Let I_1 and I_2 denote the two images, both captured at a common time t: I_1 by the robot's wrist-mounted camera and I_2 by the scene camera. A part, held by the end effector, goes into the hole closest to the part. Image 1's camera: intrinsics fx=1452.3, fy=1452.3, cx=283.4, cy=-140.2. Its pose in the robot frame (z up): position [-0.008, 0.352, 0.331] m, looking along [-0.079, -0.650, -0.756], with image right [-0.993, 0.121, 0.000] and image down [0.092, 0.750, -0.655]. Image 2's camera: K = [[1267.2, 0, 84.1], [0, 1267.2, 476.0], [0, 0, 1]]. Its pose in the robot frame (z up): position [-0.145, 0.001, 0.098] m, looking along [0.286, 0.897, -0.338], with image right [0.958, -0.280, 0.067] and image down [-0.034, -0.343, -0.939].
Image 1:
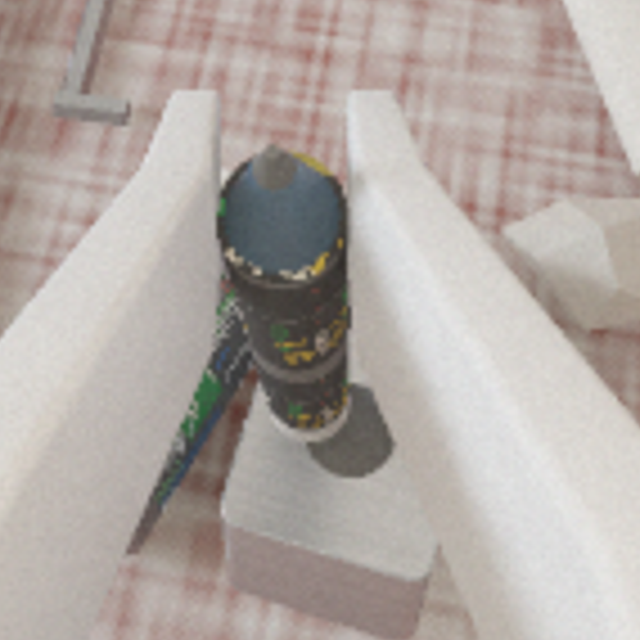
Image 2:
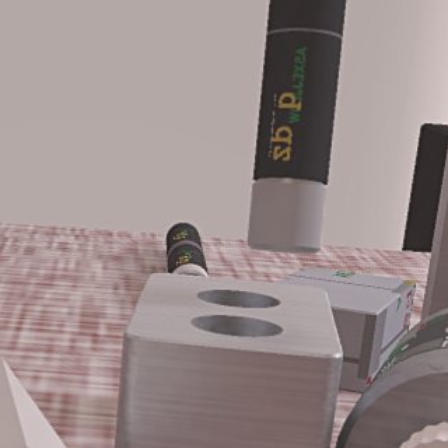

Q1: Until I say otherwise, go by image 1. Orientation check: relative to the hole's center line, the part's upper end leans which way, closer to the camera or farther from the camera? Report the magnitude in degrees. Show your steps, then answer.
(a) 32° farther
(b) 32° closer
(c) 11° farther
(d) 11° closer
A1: If it were straight, the part would be seen about 21° from end-on
It's seen about 10° from end-on
Its upper end leans 21 - 10 = 11° closer to the camera, so its lower end points farther from the camera
=> d
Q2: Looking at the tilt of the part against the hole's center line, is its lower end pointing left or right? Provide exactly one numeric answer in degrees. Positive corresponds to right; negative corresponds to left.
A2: +1
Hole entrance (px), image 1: (350, 429)
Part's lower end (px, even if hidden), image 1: (309, 398)
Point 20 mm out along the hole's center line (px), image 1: (354, 391)
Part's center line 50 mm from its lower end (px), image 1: (300, 344)
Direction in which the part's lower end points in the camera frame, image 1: [0.04, 0.50, 0.87]
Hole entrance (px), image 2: (238, 298)
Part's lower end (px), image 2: (283, 251)
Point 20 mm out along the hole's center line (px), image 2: (248, 206)
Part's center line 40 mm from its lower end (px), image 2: (302, 58)
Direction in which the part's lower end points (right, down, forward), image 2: [-0.08, 0.99, 0.15]
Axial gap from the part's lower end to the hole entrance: 11.0 mm
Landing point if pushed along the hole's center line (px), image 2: (277, 301)
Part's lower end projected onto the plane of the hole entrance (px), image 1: (308, 419)
